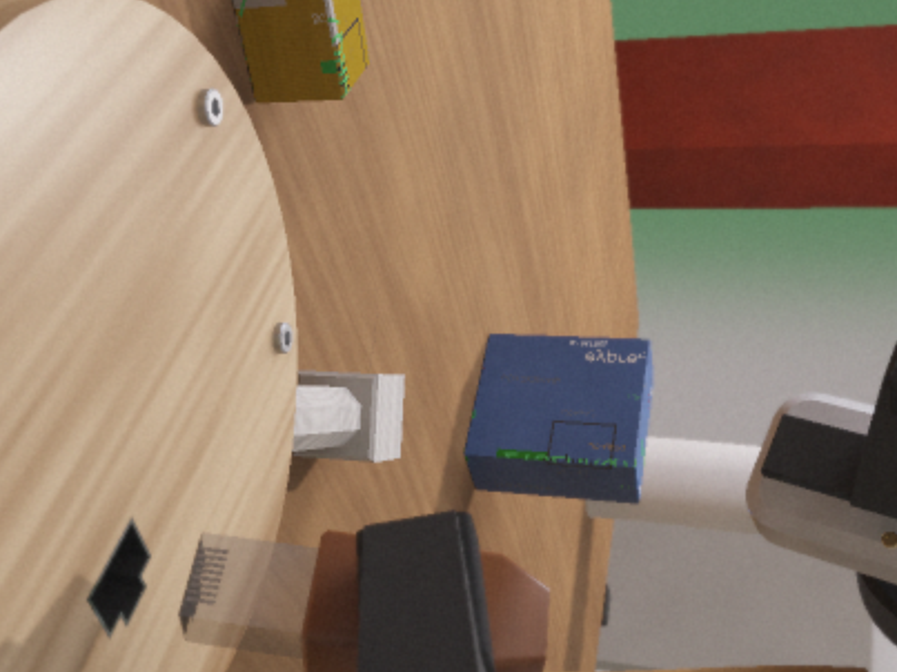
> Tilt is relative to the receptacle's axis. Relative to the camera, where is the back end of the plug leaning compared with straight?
Away from the camera
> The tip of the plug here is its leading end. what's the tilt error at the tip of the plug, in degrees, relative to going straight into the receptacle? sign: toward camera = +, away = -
+14.6°
